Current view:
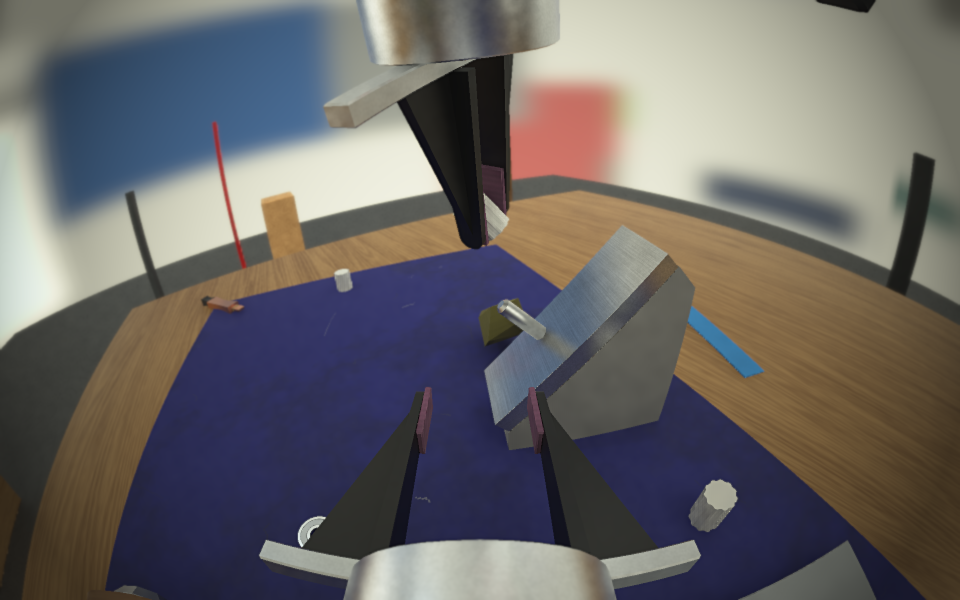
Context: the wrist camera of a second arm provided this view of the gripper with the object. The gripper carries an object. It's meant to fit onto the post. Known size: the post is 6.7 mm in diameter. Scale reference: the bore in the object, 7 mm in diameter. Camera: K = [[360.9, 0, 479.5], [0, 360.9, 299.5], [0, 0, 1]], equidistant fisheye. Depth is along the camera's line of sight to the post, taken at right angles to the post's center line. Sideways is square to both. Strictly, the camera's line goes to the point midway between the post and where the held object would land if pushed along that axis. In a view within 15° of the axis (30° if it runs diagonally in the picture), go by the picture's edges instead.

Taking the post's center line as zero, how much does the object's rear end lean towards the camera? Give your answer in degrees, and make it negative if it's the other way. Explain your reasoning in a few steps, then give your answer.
Leading end at (495, 230)
10 mm back along its center line: (478, 213)
If it were straight, that would be at (476, 215)
The difference has a component of 0.2 px closer to the camera
At about 0.6 px/mm, that's 0.2 / 0.6 = 0.3 mm
Its rear end leans asin(0.3 / 10) = 2° that way, so its leading end points farther from the camera
Answer: 2
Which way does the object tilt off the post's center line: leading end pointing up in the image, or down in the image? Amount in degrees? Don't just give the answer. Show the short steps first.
Leading end at (495, 230)
10 mm back along its center line: (478, 213)
If it were straight, that would be at (476, 215)
The difference has a component of 2.7 px up in the image
At about 2.48 px/mm, that's 2.7 / 2.48 = 1.1 mm
Its rear end leans asin(1.1 / 10) = 6° that way, so its leading end points down in the image
Answer: 6 degrees down
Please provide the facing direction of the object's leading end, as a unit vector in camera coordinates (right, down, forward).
[0.68, 0.61, 0.41]
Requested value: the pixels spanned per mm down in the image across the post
2.4
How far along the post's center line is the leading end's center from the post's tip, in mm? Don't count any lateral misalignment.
18.7 mm
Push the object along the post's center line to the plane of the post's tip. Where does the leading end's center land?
(528, 256)
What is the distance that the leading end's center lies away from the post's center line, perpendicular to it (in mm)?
24.1
